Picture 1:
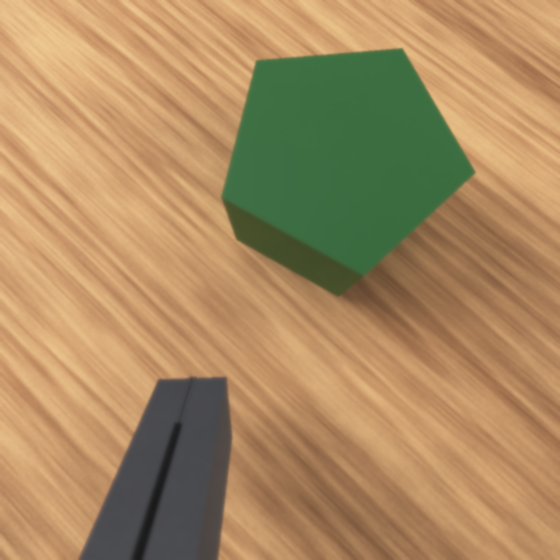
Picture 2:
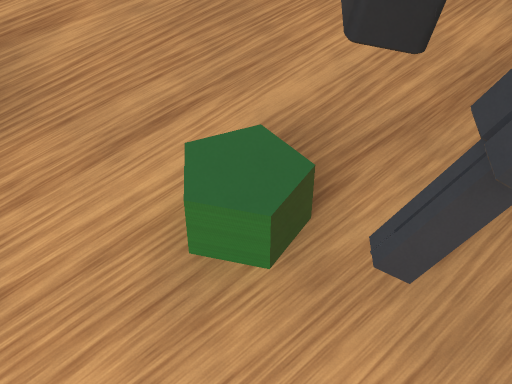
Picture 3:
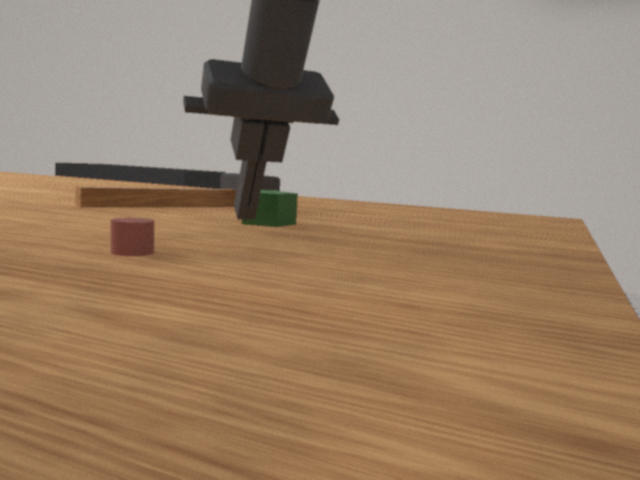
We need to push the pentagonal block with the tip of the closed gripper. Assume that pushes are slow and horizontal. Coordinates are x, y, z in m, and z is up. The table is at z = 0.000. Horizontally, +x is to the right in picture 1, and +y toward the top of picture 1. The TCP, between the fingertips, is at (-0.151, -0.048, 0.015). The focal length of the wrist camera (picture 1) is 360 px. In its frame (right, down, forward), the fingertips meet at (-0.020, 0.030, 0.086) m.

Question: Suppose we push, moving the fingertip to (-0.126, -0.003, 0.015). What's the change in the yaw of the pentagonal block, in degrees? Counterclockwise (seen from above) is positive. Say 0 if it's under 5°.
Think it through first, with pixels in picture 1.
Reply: The push goes from (197, 407) to (300, 227).
In picture 1, it goes mostly up.
The center of mass is at (333, 178).
The push's line passes through the center of mass.
Pushing up, through the center of mass, slides it with almost no turn.
Answer: 0

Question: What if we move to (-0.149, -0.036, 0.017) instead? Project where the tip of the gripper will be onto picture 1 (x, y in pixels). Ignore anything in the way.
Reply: (207, 357)

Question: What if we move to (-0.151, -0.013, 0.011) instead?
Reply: (206, 269)

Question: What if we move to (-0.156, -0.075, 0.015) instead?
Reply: (172, 536)
